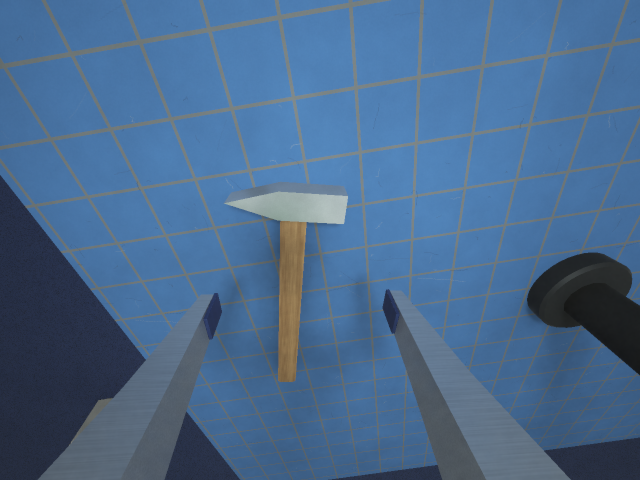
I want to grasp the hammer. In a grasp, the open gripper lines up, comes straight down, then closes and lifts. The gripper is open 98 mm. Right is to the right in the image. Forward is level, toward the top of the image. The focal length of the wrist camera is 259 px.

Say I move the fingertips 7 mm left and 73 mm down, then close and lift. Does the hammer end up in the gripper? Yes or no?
Yes

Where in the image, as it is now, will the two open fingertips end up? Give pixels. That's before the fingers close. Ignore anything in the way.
(235, 240) and (352, 239)

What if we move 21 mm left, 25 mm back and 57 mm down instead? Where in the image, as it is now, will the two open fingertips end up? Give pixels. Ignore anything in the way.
(219, 276) and (337, 274)

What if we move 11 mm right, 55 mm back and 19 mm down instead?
(255, 337) and (382, 333)
